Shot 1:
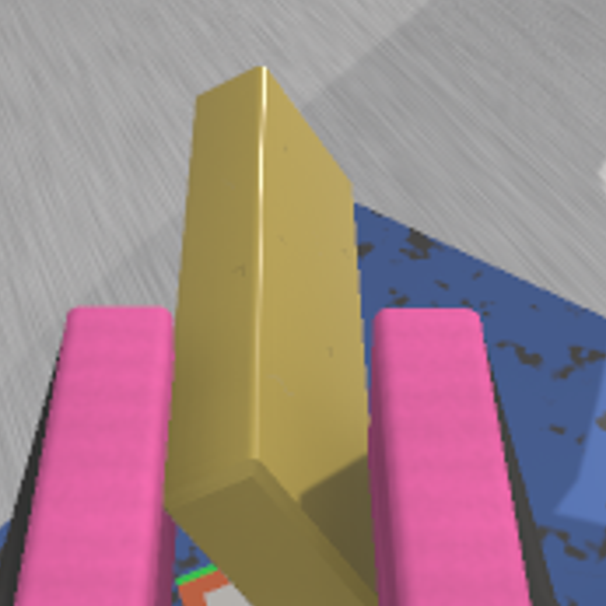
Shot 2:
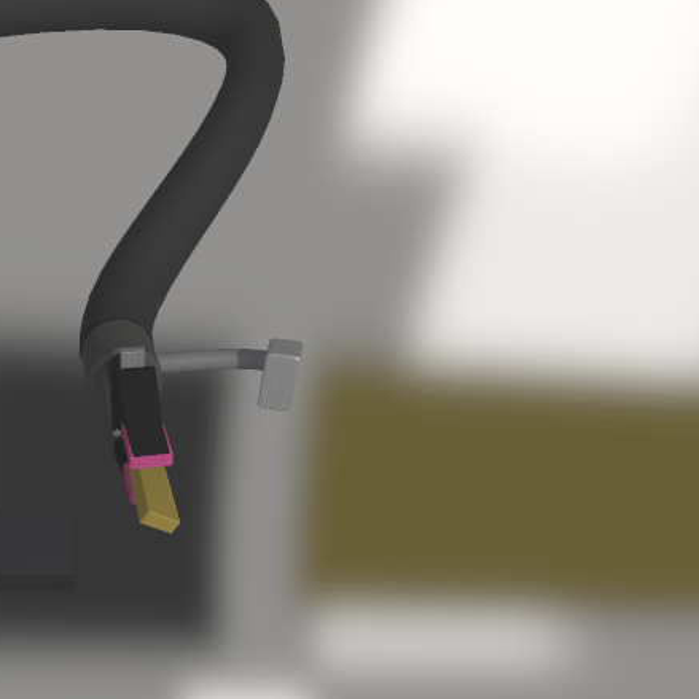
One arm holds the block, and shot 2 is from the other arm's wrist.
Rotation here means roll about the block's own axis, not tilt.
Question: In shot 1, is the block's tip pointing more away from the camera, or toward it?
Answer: away
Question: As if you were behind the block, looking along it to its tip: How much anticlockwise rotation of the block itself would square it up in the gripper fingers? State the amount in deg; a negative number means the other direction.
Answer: -31
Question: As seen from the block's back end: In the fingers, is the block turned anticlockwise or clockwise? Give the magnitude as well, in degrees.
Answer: anticlockwise, 31°
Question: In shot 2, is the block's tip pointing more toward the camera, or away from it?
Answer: toward
